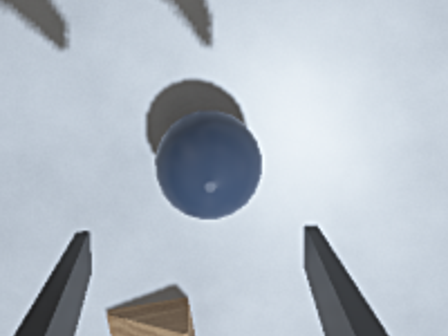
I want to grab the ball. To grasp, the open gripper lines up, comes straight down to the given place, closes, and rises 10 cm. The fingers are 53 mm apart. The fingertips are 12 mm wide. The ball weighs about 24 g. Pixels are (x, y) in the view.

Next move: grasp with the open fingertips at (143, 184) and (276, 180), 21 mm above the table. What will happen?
It's held firmly, and lifts cleanly.
